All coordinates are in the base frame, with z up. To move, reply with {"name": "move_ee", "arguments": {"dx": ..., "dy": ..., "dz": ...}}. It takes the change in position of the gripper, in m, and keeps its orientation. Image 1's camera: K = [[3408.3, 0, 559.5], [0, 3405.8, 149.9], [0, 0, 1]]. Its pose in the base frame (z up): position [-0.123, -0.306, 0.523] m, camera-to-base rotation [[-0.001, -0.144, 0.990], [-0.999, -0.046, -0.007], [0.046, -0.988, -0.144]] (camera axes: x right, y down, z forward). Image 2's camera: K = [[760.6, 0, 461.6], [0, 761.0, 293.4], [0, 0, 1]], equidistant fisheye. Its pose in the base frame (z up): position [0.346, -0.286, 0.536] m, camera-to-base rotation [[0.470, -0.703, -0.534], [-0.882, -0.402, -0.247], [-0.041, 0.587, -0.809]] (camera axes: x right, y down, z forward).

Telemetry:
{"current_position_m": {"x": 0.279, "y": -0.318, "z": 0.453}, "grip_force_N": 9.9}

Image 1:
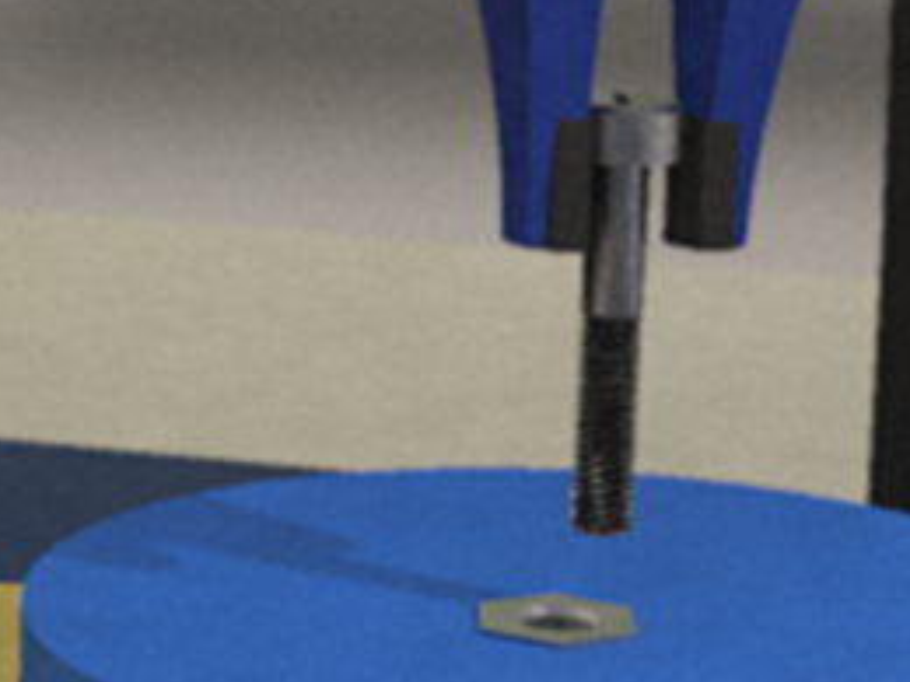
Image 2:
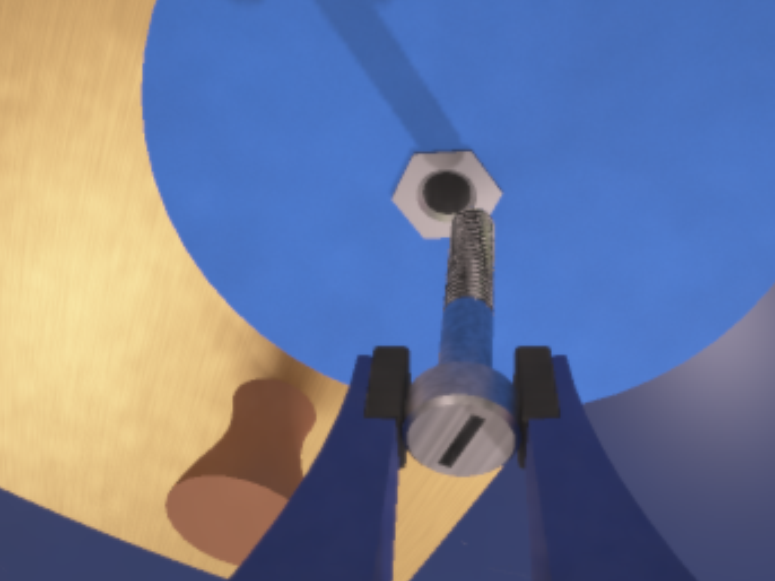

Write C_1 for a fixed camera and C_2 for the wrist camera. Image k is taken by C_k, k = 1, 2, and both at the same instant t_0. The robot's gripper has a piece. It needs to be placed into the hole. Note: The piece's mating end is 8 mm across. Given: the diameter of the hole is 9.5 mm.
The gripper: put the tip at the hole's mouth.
{"name": "move_ee", "arguments": {"dx": -0.002, "dy": 0.005, "dz": -0.011}}
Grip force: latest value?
9.9 N
